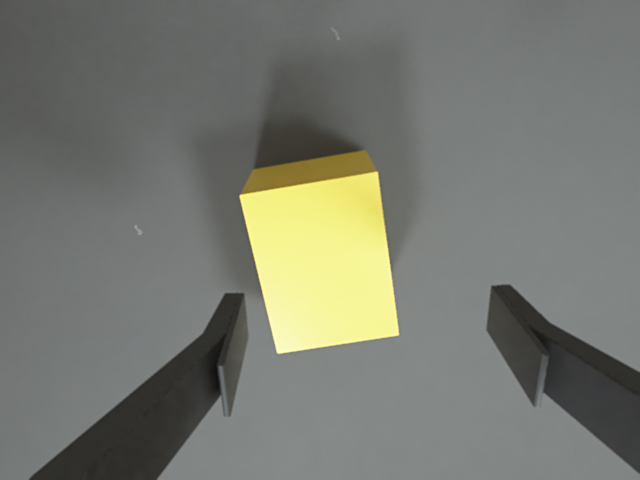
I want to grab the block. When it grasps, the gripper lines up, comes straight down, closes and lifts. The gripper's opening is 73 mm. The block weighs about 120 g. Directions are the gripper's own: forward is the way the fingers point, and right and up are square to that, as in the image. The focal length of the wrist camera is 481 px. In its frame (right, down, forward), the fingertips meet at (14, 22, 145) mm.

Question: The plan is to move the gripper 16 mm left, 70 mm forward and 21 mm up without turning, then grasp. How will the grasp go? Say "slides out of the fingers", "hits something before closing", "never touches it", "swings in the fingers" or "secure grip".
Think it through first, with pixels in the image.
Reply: Open fingertips: (225, 187) and (398, 182)
Their height above the table: 10 mm
Way in: clear.
The fingers overlap it by 31 mm from their tips.
Width at the pads: 51 mm
Once gripped, the pads press on it about 5° from head-on.
Weight: about 120 g
Center of mass: (322, 248), 27 mm horizontally from the middle of where it's gripped
The pads can hold that.
Answer: secure grip

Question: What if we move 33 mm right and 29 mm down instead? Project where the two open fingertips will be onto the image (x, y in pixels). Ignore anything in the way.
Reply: (355, 390) and (580, 383)

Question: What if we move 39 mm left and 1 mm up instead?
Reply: (117, 316) and (359, 309)

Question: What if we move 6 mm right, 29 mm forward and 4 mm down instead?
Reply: (274, 284) and (476, 278)

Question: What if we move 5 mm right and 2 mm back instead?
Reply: (262, 318) and (506, 310)

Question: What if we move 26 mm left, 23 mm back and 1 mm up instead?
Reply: (134, 358) and (417, 349)

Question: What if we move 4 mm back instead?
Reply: (245, 321) and (492, 314)

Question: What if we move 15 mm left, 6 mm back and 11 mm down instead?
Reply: (195, 358) and (439, 351)

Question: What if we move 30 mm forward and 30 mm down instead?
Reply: (263, 344) and (453, 339)
